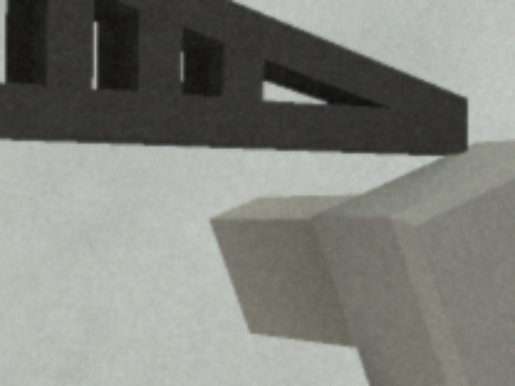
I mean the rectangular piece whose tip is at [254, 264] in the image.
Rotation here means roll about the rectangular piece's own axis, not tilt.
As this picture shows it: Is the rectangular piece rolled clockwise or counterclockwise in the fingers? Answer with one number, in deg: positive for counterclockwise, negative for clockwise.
22
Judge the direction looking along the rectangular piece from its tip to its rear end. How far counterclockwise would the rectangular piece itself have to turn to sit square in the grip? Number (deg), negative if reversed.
22
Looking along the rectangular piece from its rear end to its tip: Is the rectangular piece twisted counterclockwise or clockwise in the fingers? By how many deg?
Counterclockwise, 22°
